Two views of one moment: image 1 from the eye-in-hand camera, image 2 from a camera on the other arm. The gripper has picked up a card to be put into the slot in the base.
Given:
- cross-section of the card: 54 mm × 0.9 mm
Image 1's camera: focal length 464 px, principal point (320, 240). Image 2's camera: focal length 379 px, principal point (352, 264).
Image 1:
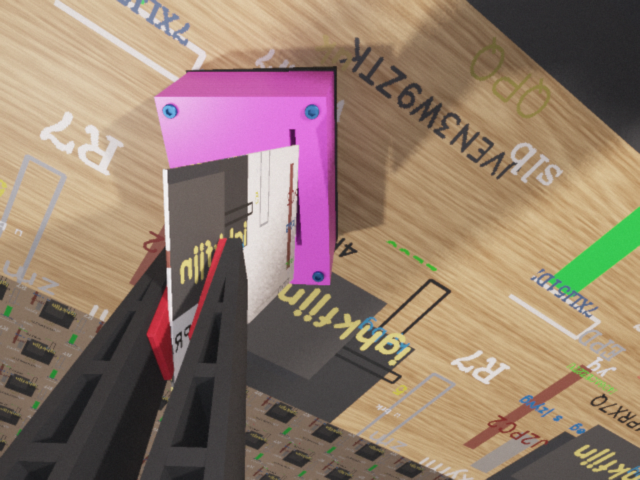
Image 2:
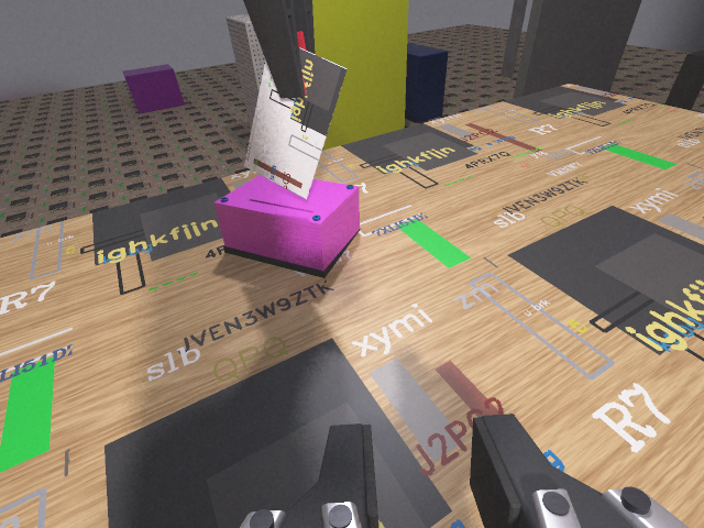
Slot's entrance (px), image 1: (295, 191)
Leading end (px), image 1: (295, 214)
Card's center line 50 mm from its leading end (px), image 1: (239, 248)
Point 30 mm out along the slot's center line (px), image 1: (284, 228)
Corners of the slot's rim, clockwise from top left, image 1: (288, 128), (295, 129), (302, 245), (296, 245)
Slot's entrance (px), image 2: (280, 205)
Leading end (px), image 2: (274, 182)
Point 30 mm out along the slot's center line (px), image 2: (274, 166)
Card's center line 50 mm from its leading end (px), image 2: (292, 112)
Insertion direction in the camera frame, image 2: [0.02, 0.82, 0.57]
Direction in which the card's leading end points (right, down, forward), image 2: [-0.33, 0.80, 0.51]
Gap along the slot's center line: 19.1 mm
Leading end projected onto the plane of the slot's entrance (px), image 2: (278, 207)
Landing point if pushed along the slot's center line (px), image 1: (301, 192)
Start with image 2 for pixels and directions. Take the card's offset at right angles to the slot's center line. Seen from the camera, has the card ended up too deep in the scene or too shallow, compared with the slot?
Too shallow
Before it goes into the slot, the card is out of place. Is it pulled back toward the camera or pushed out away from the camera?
Pulled back
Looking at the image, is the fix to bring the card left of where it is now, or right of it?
The fix is to bring it right.
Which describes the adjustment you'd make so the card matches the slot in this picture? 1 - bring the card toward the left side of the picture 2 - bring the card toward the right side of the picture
2
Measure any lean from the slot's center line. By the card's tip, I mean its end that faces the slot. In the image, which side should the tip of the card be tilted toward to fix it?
Right
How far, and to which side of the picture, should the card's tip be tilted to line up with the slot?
21° to the right
